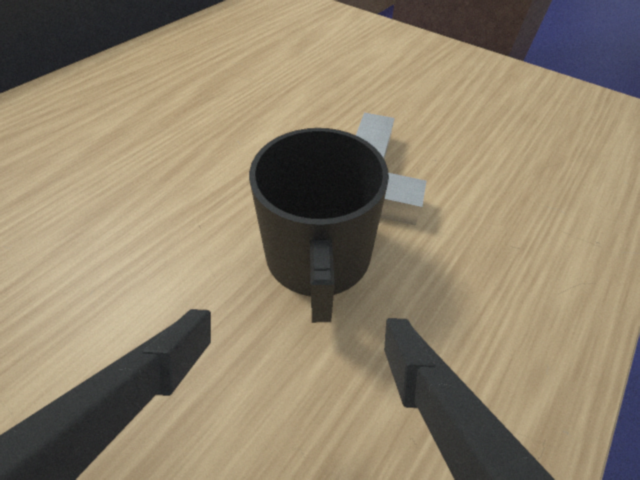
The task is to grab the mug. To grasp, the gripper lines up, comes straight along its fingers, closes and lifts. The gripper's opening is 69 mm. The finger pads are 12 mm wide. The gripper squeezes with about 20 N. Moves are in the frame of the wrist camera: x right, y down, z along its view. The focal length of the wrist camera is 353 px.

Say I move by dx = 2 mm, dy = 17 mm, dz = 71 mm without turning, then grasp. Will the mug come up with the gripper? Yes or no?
No
